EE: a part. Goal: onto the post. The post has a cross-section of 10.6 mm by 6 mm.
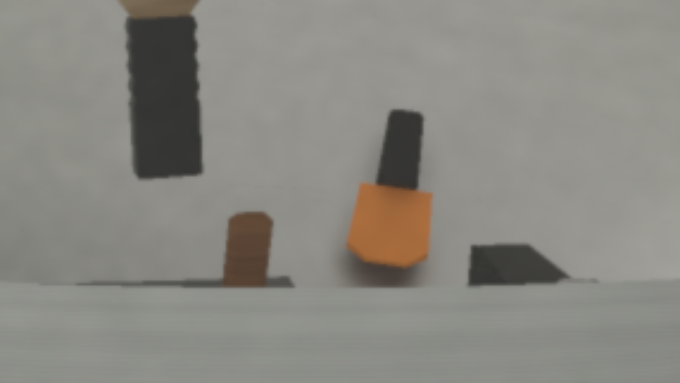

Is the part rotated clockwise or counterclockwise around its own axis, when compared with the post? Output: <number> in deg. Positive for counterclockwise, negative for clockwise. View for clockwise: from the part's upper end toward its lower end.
-1

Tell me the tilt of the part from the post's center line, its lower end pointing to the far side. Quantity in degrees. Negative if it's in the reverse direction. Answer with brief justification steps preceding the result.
If it were straight, the part would be seen about 66° from end-on
It's seen about 78° from end-on
Its upper end leans 78 - 66 = 12° to the far side, so its lower end points to the near side
Answer: -12

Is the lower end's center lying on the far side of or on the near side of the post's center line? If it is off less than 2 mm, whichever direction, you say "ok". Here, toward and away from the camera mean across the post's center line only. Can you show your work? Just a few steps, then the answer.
Lower end at (167, 173), post at (251, 214)
Gap along the axis ≈ 4.9 mm
Pushed straight on, it lands at (166, 192)
Its miss has a component of 15.6 px to the far side
Scale that way ≈ 1.81 px/mm
Offset = 15.6 / 1.81 = 8.6 mm
Answer: Far side

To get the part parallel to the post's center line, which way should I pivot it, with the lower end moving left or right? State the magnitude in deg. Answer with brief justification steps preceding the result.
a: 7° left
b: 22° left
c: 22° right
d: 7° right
Lower end at (167, 173)
30 mm back along its center line: (161, 46)
If it were straight, that would be at (175, 52)
The difference has a component of 16.1 px left
At about 4.35 px/mm, that's 16.1 / 4.35 = 3.7 mm
Its upper end leans asin(3.7 / 30) = 7° that way, so its lower end points right
Answer: a

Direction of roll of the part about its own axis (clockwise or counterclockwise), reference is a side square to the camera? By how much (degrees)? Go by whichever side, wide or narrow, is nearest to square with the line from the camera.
Counterclockwise, 9°
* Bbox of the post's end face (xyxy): [235, 212, 267, 217]
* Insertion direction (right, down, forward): [-0.07, 0.95, 0.31]
